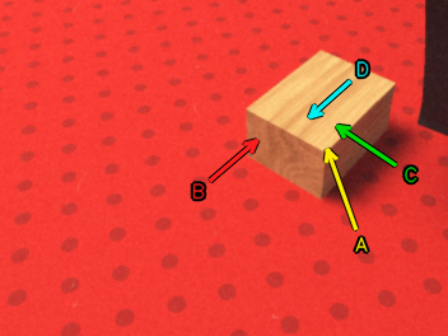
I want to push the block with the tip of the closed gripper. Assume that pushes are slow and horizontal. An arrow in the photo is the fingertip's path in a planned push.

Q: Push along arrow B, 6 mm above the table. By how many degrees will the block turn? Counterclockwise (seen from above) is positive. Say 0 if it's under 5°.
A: -20
